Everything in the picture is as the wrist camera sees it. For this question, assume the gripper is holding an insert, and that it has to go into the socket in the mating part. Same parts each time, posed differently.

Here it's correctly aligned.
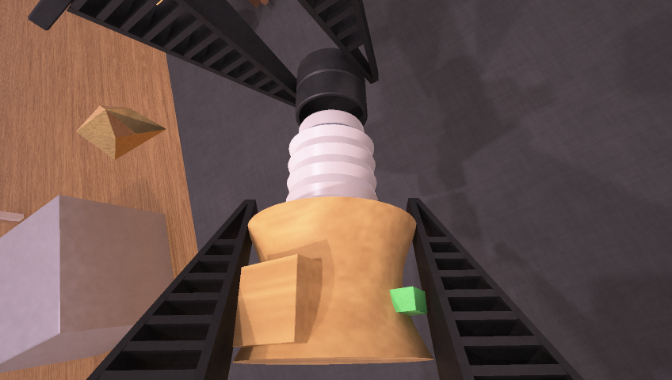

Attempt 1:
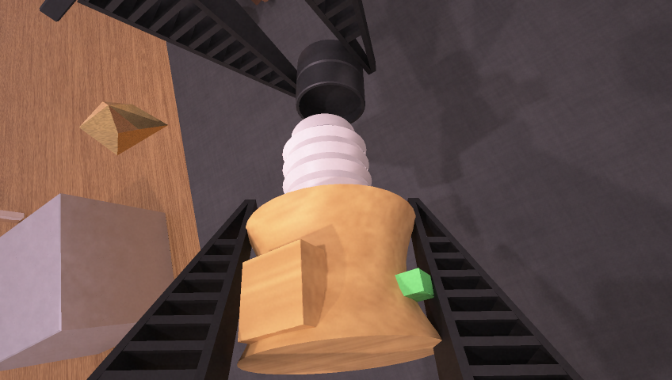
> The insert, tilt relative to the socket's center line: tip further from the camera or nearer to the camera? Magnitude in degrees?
Further, 6 degrees
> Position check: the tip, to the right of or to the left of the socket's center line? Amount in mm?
Left, 3 mm
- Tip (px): [323, 135]
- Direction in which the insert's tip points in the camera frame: [-0.09, -0.83, 0.55]

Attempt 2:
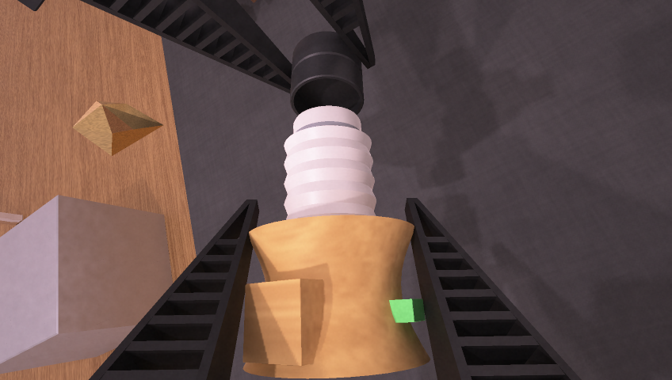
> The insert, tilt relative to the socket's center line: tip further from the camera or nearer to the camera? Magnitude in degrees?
Nearer, 10 degrees
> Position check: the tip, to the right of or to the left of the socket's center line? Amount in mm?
0 mm
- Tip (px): [327, 122]
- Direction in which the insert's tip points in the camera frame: [-0.04, -0.95, 0.31]

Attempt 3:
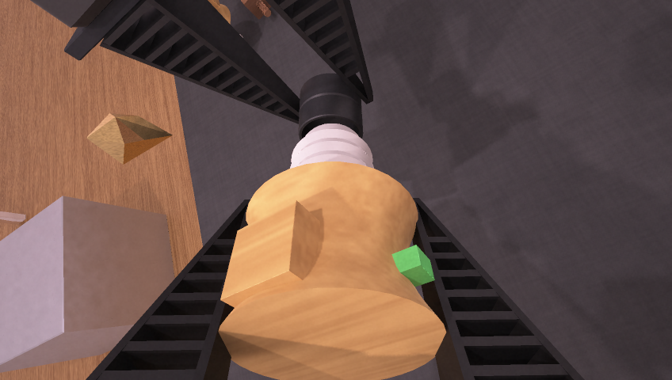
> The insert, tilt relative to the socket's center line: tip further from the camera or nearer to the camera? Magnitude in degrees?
Further, 19 degrees
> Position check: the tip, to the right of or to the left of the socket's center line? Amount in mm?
0 mm
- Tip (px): [332, 147]
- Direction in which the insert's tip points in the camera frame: [-0.01, -0.69, 0.72]

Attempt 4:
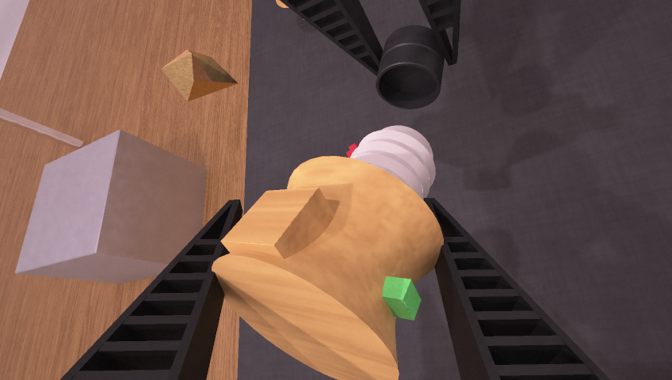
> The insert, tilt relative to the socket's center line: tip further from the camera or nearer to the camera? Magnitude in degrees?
Further, 17 degrees
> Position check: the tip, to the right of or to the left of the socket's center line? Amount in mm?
Right, 3 mm
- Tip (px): [402, 151]
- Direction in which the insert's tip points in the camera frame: [0.46, -0.64, 0.62]

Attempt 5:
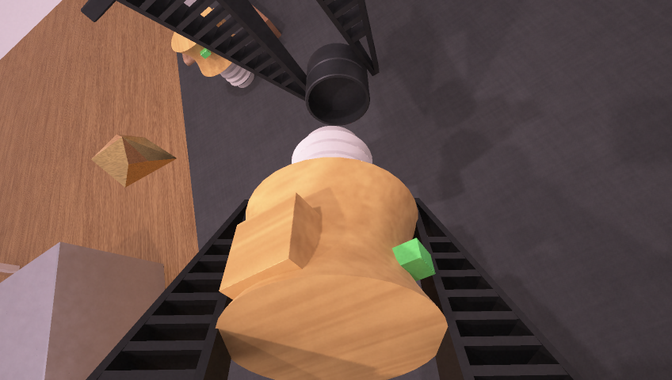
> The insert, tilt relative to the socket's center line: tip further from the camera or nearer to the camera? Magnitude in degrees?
Further, 12 degrees
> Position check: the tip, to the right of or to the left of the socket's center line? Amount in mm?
Left, 3 mm
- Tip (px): [332, 150]
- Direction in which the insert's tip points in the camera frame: [-0.01, -0.66, 0.75]
